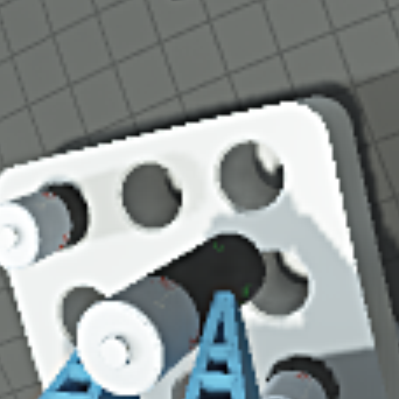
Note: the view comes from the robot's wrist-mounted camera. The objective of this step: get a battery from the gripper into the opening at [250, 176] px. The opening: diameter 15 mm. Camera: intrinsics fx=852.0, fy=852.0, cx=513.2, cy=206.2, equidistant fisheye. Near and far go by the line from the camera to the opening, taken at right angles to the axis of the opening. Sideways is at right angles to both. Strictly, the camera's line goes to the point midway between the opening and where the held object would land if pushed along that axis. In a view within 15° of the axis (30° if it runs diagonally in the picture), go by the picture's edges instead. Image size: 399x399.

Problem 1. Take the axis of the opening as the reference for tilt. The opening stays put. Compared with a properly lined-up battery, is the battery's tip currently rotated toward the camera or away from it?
The tip is rotated 2° toward the camera.
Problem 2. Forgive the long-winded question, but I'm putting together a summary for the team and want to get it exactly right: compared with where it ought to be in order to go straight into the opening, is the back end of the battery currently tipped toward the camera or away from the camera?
Away
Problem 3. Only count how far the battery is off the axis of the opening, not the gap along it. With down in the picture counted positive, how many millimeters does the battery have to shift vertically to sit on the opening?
-14 mm
